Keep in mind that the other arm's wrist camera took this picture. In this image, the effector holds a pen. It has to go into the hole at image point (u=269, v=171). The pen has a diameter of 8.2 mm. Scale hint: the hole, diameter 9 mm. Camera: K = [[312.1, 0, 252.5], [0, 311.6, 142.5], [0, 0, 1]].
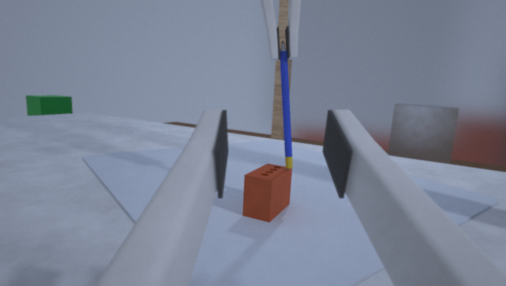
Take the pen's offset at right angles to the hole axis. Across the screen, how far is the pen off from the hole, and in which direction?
22 mm to the right

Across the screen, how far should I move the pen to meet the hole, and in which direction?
22 mm to the left

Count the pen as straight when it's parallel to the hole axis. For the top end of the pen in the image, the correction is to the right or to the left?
right

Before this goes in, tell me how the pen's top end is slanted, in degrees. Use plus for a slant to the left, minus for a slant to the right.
+6.8°

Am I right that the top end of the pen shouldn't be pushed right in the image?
No

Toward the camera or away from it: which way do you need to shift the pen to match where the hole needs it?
Toward
